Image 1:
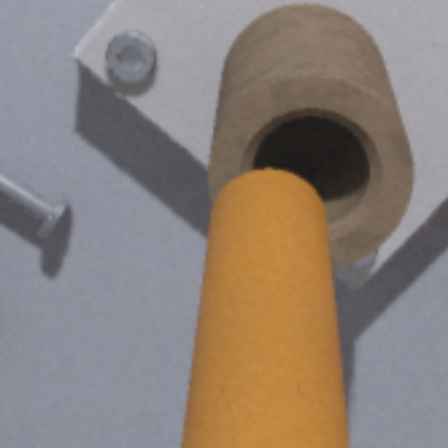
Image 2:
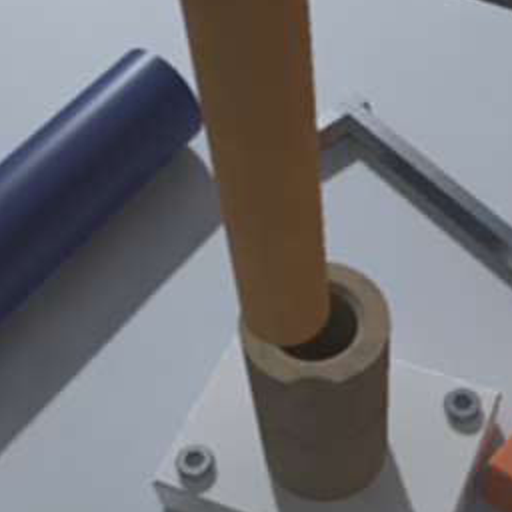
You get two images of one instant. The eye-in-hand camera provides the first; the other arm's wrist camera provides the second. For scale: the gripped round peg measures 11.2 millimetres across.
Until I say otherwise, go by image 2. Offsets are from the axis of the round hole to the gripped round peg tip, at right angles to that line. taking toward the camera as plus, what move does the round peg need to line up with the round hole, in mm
-3.2 mm
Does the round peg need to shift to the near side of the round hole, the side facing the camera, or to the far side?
far
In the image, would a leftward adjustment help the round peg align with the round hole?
No
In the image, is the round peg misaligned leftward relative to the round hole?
Yes
